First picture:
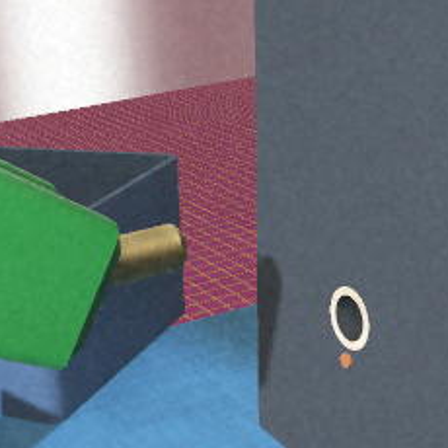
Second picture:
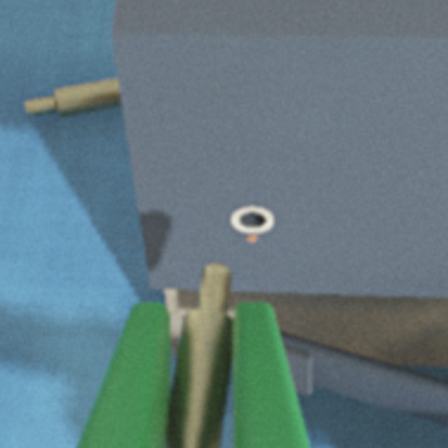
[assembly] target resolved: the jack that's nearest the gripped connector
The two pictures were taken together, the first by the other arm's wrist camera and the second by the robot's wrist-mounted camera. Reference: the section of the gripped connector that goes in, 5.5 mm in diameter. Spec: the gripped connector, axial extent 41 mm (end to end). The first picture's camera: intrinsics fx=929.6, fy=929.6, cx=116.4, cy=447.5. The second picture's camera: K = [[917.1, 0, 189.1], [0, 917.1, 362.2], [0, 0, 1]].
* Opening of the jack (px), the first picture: (349, 318)
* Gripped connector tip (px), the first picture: (181, 245)
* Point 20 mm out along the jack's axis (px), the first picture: (206, 356)
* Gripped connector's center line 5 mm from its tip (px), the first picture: (141, 255)
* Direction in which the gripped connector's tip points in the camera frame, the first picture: [0.94, -0.27, 0.20]
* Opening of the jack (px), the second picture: (252, 220)
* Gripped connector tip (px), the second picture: (218, 268)
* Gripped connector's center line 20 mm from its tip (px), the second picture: (203, 369)
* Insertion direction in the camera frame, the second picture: [0.07, -0.88, 0.46]
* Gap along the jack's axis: 19.9 mm
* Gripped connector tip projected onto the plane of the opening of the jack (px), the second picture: (223, 180)
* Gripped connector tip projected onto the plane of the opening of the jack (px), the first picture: (326, 212)
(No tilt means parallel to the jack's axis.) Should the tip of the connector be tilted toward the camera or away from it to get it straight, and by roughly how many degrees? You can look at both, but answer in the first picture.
Away from the camera, 5°
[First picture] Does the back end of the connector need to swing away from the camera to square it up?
No
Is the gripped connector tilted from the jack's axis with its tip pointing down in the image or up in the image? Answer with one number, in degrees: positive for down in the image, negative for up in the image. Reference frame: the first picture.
0
